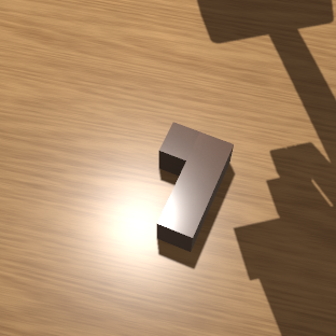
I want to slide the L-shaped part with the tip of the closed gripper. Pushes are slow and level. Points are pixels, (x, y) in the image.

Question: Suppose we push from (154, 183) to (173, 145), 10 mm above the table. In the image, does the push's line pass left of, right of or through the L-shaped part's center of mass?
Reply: Left of it

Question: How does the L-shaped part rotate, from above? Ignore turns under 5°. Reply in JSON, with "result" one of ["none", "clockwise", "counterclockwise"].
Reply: {"result": "clockwise"}
